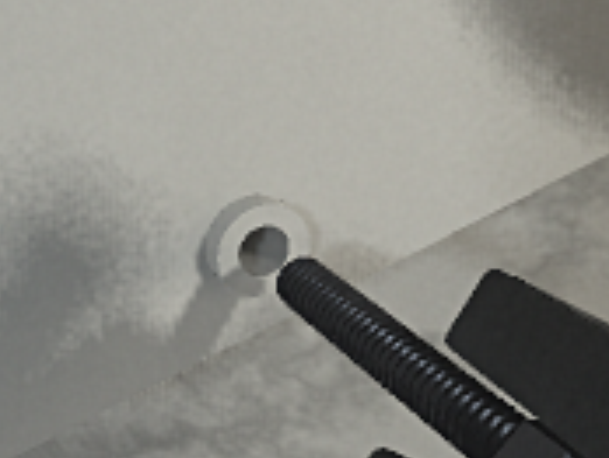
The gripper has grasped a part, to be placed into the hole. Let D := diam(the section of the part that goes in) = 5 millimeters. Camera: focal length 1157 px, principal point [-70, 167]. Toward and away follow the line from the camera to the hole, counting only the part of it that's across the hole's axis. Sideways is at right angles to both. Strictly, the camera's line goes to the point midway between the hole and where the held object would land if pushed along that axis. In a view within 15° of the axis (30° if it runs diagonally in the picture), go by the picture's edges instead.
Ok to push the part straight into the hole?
Yes. It's lined up and straight, so guide it straight in.
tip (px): [299, 280]
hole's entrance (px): [264, 251]
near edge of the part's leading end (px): [281, 266]
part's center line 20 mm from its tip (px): [427, 383]
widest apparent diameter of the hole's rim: 55 px
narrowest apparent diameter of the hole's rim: 46 px
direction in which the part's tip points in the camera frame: [-0.19, -0.30, 0.94]
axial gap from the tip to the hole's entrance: 7.2 mm
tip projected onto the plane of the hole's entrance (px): [263, 252]
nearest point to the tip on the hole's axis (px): [299, 279]
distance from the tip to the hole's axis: 0.1 mm
